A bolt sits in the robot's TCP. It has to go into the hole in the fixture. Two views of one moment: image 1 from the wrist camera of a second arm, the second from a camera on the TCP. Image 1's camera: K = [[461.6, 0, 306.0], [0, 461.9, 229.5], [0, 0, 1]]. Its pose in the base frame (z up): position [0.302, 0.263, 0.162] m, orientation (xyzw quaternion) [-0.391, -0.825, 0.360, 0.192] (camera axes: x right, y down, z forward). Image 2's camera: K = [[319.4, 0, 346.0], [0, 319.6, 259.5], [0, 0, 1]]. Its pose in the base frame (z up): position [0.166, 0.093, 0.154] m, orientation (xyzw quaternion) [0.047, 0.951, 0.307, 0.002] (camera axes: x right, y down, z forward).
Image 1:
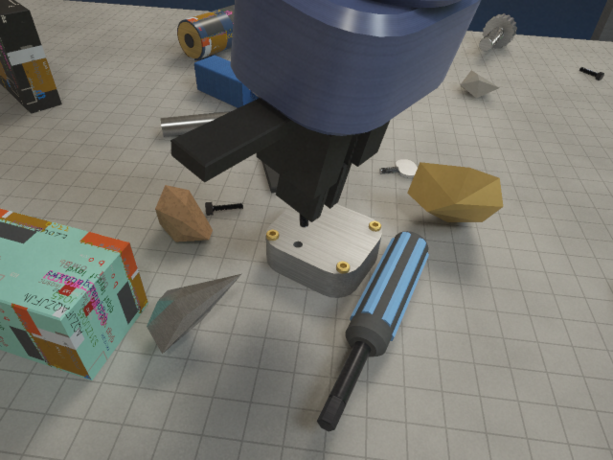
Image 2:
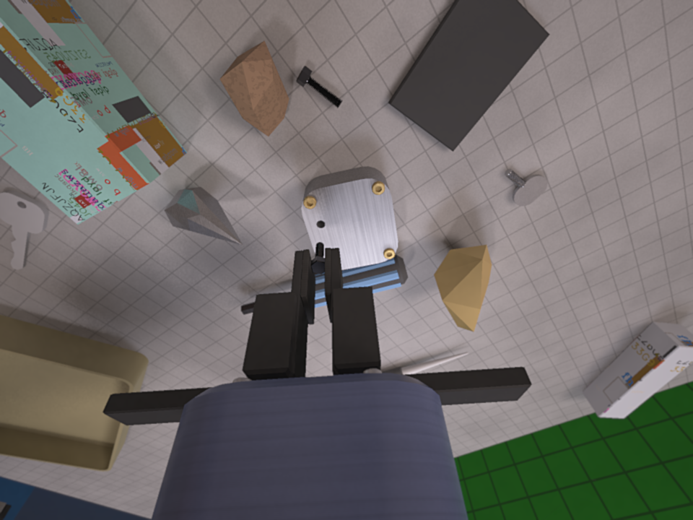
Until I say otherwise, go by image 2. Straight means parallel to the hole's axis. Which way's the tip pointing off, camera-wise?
Away from the camera.
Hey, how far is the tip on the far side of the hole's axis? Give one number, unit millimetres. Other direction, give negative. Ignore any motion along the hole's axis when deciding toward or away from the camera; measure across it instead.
3.3
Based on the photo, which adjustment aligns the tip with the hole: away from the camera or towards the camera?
Towards
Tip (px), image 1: (304, 225)
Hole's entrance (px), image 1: (298, 244)
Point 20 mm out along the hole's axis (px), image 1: (299, 210)
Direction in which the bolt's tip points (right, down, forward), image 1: [0.03, 0.80, 0.60]
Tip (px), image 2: (319, 245)
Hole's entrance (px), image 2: (320, 224)
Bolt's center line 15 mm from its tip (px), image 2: (319, 261)
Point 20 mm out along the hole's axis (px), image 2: (319, 246)
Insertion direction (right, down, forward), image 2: [-0.03, -0.58, 0.81]
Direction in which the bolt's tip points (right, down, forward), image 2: [-0.05, -0.49, 0.87]
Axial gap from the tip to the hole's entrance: 13.9 mm
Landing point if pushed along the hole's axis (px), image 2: (321, 230)
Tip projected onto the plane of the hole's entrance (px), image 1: (303, 248)
